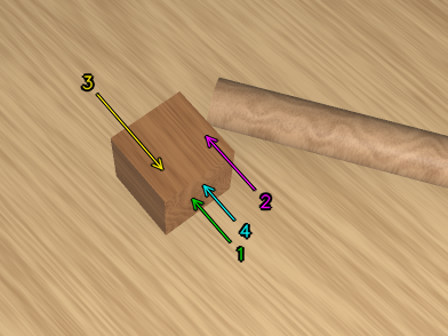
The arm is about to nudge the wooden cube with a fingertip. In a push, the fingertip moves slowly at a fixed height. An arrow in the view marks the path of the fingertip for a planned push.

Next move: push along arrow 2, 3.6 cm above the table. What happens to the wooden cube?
It slides, and turns counterclockwise by about 30° (seen from above).
